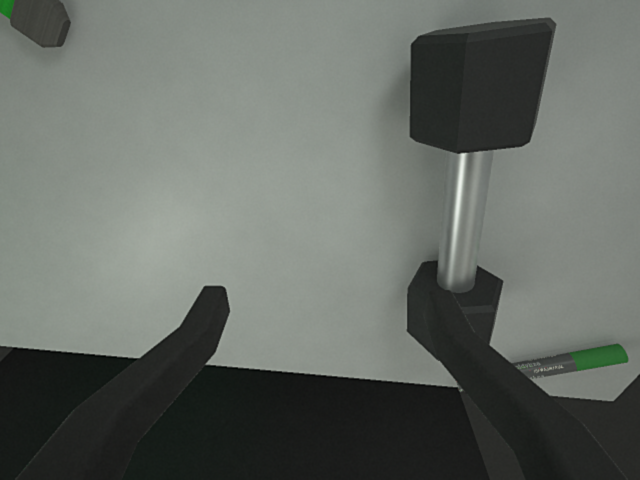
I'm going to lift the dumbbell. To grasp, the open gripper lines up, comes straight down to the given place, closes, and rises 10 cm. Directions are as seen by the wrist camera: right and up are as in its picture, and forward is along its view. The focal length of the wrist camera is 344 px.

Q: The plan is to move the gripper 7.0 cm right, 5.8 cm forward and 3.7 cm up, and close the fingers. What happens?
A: It slips out of the fingers as they lift.

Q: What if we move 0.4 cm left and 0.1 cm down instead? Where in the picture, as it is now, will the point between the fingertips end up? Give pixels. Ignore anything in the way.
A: (317, 304)

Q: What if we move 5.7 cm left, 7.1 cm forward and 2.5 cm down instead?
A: (233, 321)

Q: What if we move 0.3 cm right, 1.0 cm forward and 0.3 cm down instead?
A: (333, 304)

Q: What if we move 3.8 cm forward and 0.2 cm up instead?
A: (325, 285)

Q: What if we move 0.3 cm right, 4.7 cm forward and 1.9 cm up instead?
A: (330, 252)

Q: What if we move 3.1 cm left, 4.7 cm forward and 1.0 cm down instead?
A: (269, 304)

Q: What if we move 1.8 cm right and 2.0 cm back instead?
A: (376, 312)

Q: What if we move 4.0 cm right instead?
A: (421, 302)
